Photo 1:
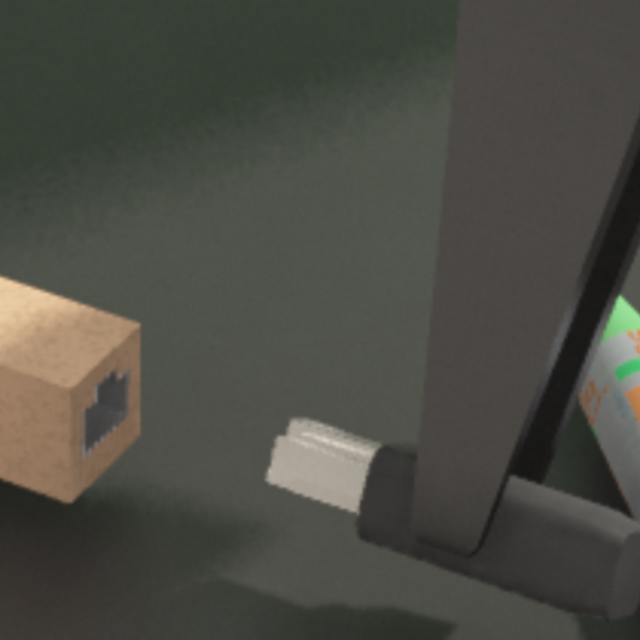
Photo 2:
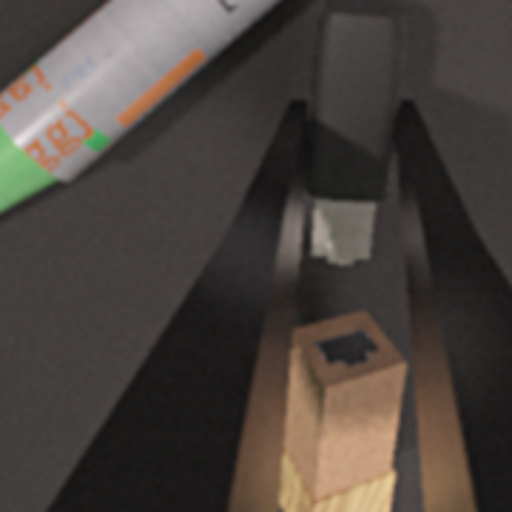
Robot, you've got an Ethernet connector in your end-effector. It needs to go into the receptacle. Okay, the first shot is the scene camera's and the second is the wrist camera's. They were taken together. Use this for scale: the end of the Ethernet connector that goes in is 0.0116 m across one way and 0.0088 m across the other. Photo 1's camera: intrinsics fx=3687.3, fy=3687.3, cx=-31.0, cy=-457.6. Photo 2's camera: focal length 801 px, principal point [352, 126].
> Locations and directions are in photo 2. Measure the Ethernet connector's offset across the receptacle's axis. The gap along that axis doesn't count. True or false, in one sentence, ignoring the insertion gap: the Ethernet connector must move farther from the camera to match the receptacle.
True, it must move farther from the camera.
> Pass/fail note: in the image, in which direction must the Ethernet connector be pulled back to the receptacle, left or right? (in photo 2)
Right
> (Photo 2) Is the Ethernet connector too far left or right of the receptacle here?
left
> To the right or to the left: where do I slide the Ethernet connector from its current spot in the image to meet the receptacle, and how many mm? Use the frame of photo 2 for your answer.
To the right, 3.5 mm
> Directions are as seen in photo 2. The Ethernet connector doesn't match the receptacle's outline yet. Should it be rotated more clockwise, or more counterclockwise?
It should be rotated more counterclockwise.
